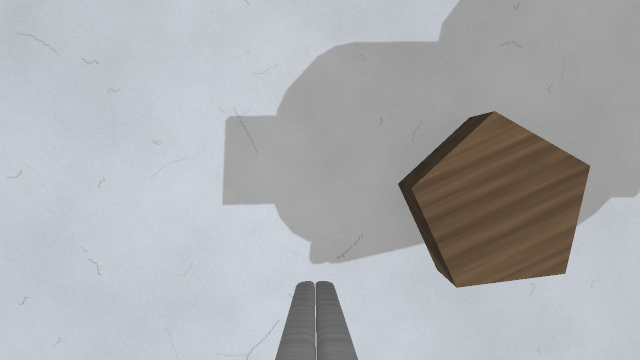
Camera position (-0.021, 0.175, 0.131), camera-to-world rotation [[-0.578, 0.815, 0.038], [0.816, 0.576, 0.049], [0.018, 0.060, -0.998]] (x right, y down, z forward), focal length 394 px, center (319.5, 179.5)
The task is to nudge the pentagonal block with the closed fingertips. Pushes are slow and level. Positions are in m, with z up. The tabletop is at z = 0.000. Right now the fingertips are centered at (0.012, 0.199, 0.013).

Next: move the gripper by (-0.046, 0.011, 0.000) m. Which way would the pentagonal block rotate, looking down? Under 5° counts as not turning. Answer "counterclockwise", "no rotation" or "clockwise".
clockwise

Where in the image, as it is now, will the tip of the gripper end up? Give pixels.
(433, 187)
